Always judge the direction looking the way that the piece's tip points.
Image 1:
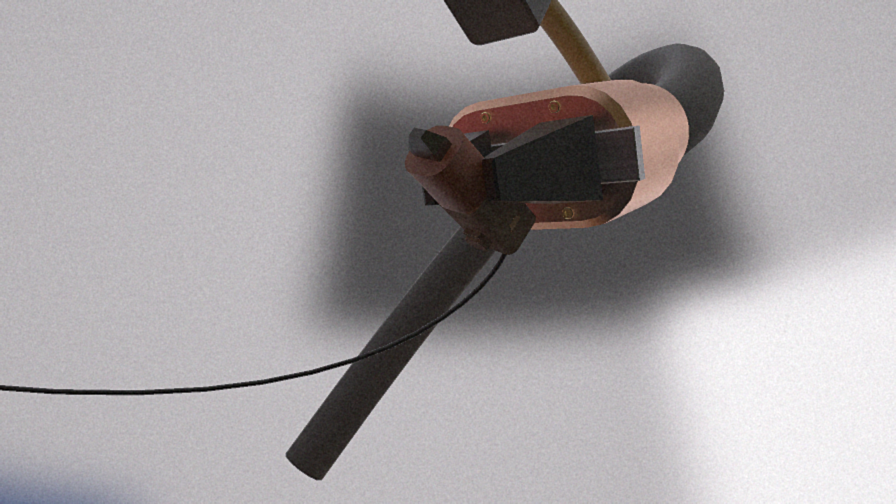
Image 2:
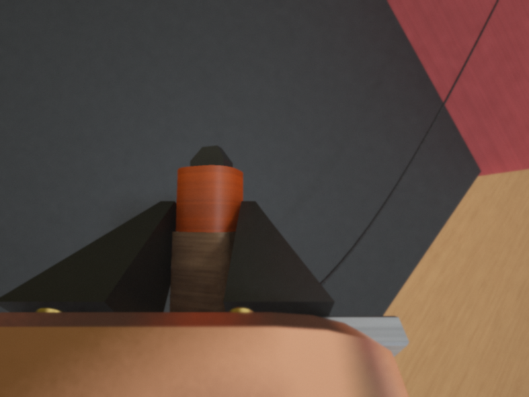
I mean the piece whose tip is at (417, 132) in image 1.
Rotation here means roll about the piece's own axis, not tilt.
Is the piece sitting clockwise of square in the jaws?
No
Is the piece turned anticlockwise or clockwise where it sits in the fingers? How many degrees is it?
17° anticlockwise
